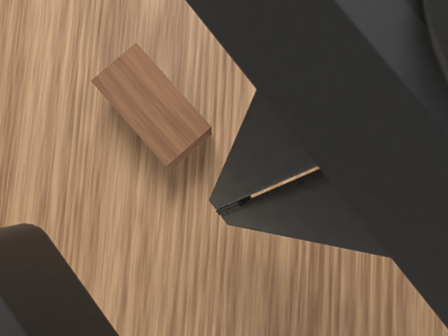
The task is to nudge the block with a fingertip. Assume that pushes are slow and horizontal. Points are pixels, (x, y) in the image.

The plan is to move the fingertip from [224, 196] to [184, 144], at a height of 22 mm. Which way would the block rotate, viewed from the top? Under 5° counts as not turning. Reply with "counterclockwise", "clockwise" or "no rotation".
no rotation
